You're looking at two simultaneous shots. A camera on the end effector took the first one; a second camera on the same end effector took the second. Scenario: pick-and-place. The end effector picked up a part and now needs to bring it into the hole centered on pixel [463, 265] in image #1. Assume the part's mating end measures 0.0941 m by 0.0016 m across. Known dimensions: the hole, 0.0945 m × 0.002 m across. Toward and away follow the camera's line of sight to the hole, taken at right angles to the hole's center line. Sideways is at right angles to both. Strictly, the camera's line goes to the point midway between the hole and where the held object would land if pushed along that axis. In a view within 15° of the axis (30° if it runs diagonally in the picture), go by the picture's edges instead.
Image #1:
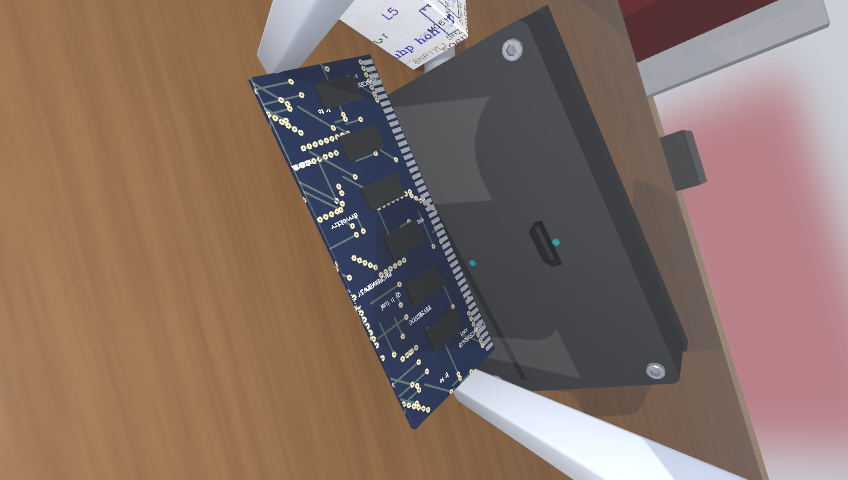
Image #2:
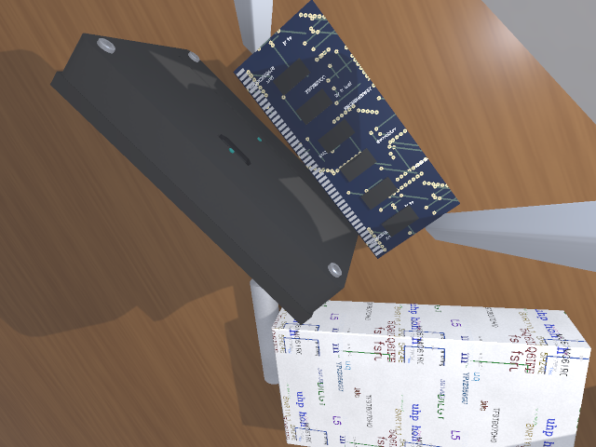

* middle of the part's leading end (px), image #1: x=434, y=209
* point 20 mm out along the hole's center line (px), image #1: x=435, y=300
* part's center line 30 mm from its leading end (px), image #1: x=362, y=250
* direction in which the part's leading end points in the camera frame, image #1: [0.63, -0.39, 0.68]
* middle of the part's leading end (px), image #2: x=307, y=168
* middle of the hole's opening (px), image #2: x=262, y=138
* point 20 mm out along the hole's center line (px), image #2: x=293, y=102
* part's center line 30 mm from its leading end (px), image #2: x=369, y=120
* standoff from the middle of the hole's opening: 6.3 mm
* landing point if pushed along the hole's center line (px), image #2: x=297, y=179
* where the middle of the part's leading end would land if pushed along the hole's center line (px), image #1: x=443, y=200

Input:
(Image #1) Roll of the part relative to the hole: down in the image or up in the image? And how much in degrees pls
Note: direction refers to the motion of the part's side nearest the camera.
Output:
0 degrees

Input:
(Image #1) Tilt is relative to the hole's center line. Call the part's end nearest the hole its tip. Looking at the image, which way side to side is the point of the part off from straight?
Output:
Right

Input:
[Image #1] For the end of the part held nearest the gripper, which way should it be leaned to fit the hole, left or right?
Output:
right

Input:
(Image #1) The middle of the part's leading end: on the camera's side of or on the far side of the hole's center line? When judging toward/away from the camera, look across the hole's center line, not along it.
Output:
camera's side

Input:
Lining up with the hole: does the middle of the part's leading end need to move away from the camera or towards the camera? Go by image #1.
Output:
away

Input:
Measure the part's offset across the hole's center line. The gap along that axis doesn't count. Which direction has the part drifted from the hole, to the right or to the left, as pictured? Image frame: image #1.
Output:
It has drifted to the left.

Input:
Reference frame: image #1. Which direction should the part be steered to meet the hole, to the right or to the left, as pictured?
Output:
It should be steered to the right.

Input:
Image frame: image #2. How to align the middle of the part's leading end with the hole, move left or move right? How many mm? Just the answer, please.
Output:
left, 21.8 mm
